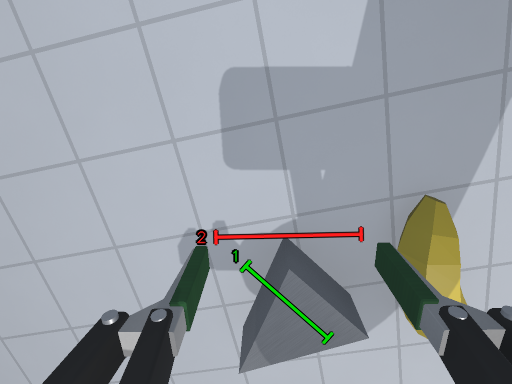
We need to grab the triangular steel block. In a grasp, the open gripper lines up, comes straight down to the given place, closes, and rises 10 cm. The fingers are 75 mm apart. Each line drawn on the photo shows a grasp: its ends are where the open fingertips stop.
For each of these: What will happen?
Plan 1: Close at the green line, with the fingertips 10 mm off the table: It's held firmly, and lifts cleanly.
